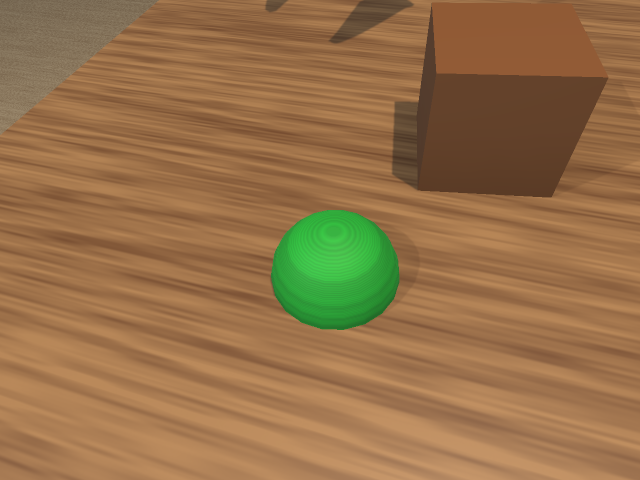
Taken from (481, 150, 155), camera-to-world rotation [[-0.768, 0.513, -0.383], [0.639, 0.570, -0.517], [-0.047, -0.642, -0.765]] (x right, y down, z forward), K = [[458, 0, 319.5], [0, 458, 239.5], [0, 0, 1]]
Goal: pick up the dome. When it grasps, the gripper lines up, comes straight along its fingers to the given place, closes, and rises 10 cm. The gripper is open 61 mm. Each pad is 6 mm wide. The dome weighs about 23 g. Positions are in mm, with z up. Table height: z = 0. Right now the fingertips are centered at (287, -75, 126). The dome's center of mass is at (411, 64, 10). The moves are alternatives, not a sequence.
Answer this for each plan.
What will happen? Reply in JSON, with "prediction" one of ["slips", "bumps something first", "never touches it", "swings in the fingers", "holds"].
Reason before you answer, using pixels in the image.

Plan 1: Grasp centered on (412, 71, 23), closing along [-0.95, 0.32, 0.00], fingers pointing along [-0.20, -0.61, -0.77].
Open fingertips: (265, 278) and (418, 227)
Their height above the table: 23 mm
Way in: clear.
The fingers overlap it by 4 mm from their tips.
They meet a corner or a slope.
That's too steep for friction to hold.
Answer: {"prediction": "slips"}

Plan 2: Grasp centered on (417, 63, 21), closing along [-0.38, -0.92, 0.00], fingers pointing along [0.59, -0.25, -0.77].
Open fingertips: (299, 195) and (348, 316)
Their height above the table: 21 mm
Way in: clear.
The fingers overlap it by 10 mm from their tips.
They meet a corner or a slope.
That's too steep for friction to hold.
Answer: {"prediction": "slips"}
